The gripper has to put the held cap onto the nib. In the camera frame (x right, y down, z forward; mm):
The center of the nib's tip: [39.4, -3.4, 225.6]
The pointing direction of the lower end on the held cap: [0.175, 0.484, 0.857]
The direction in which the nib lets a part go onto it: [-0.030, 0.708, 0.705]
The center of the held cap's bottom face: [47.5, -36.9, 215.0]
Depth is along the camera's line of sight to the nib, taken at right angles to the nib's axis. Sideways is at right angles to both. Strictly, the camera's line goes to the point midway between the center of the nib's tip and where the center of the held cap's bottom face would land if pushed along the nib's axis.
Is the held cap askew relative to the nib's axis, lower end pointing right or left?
Right

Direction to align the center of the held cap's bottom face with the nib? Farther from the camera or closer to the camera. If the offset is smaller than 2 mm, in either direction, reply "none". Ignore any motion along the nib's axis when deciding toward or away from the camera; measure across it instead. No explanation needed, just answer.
Closer

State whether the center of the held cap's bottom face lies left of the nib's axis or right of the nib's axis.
Right

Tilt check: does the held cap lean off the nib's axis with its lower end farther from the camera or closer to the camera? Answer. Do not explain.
Farther
